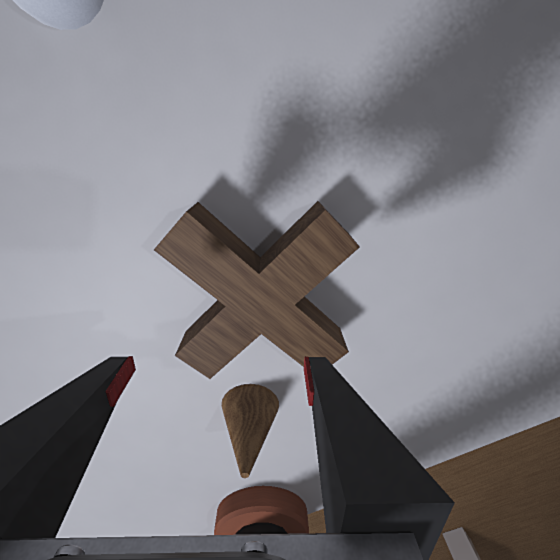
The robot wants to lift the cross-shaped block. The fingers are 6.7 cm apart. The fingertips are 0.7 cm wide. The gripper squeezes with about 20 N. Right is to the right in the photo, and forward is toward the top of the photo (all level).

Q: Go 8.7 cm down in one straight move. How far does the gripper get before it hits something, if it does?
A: About 5.2 cm
